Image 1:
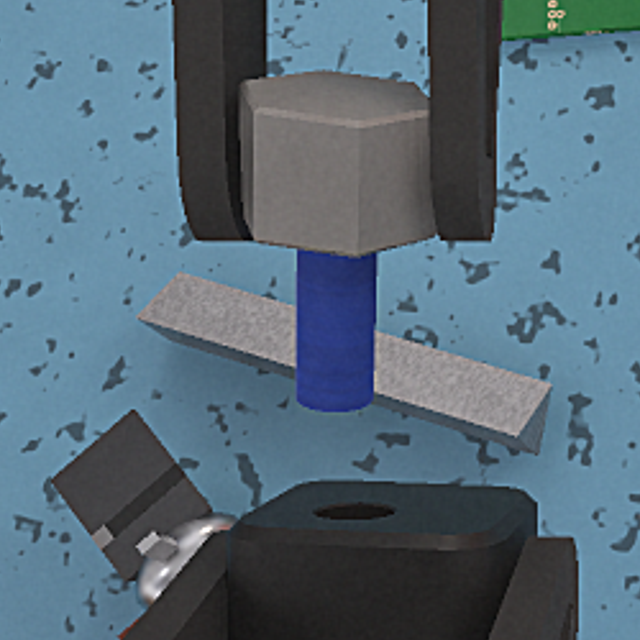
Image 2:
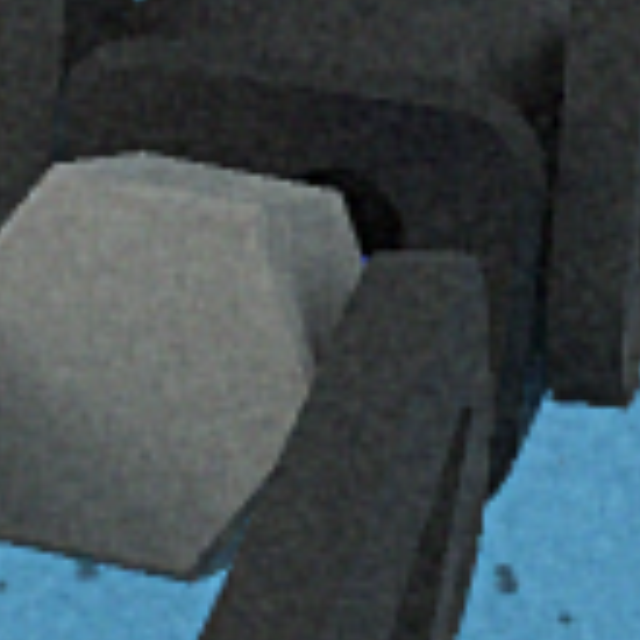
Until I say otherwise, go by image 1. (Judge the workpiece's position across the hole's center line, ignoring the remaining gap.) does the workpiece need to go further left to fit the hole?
no
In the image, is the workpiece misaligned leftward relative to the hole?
Yes
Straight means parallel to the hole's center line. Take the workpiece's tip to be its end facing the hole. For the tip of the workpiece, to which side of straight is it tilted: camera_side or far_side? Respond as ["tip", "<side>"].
["tip", "far_side"]
